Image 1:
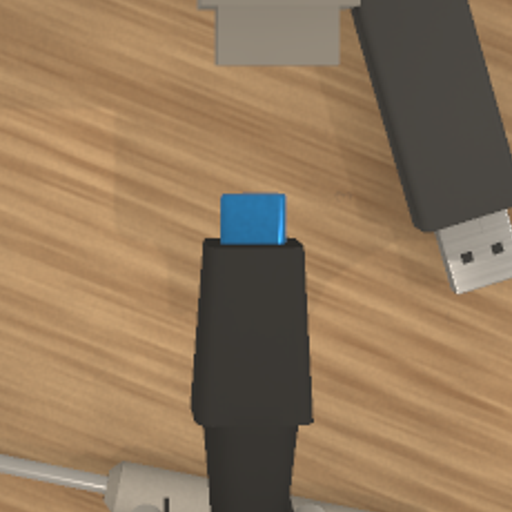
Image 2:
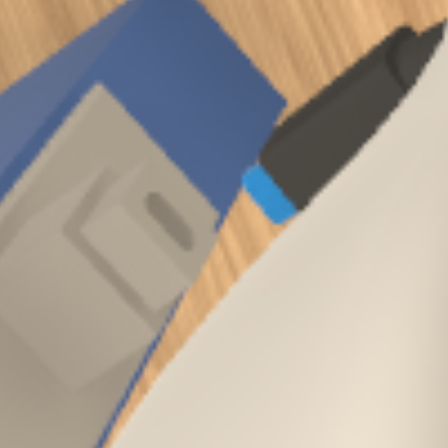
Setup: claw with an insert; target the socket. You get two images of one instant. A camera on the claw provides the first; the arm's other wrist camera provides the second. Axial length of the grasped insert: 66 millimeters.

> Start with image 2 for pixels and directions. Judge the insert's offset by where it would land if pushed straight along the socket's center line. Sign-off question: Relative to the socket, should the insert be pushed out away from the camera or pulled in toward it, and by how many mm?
Out away from the camera, 3 mm
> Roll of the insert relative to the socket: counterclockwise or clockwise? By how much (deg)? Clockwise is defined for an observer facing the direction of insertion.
clockwise, 3°
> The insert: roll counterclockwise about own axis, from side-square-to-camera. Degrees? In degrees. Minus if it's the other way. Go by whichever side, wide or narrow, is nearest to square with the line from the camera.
+17
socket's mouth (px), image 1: (274, 65)
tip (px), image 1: (253, 194)
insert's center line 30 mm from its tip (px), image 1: (250, 446)
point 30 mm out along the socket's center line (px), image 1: (272, 317)
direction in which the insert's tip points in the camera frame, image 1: [0.00, -0.99, -0.13]
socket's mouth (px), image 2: (170, 220)
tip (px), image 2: (261, 199)
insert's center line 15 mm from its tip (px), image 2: (357, 134)
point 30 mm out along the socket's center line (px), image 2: (353, 95)
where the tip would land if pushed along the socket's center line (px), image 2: (170, 260)
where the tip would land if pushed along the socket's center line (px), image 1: (254, 65)
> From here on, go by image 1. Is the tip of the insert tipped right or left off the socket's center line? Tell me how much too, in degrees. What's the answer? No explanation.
0°
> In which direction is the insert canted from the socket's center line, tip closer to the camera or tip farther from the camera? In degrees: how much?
closer, 1°
